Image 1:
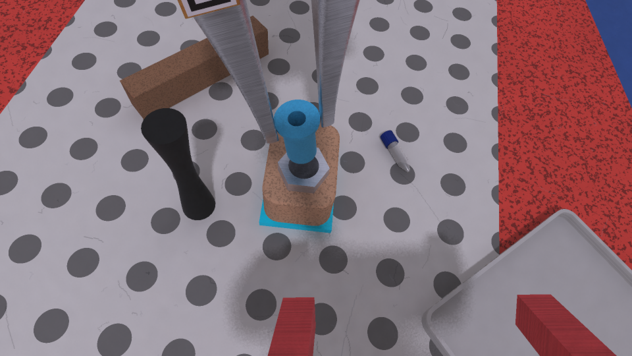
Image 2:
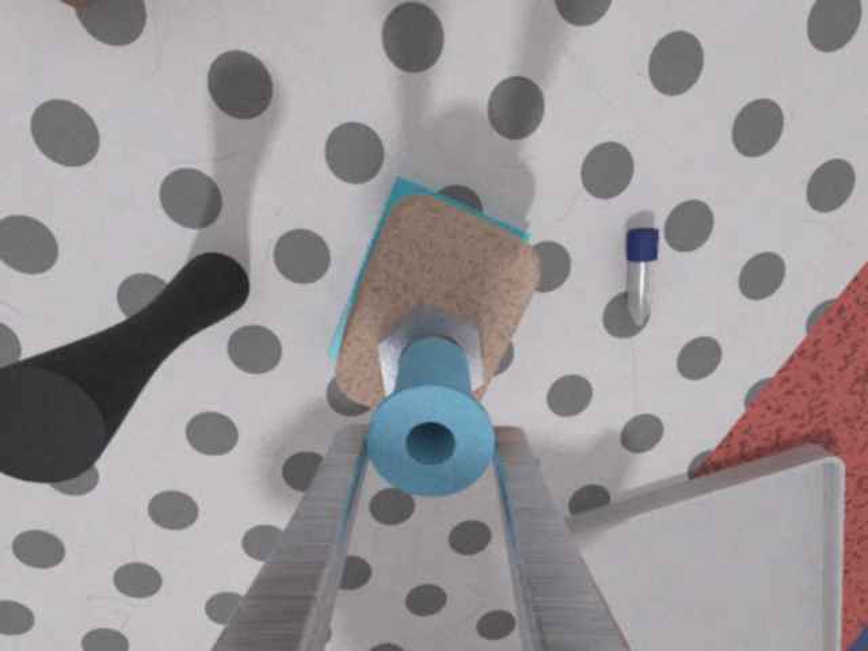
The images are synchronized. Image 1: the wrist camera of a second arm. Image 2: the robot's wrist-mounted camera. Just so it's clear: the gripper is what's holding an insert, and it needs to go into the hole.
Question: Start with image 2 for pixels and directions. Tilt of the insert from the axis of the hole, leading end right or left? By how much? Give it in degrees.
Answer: 7° right

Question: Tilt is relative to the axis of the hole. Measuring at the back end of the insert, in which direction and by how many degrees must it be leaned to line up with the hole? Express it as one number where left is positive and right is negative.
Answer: -7°

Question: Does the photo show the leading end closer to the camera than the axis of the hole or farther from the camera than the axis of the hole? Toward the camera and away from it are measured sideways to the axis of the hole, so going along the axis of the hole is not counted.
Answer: Closer

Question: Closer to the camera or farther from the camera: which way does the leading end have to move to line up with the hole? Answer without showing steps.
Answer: Farther
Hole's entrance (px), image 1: [303, 165]
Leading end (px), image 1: [301, 150]
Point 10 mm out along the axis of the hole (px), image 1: [304, 156]
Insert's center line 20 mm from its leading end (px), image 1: [298, 132]
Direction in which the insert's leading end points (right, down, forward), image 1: [0.04, 0.43, 0.90]
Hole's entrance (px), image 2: [432, 365]
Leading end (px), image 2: [433, 370]
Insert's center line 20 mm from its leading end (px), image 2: [432, 408]
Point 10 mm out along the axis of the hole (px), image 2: [436, 380]
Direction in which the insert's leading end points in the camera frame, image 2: [0.02, -0.33, 0.94]
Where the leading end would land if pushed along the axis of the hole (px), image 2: [429, 352]
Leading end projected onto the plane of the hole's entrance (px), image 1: [300, 160]
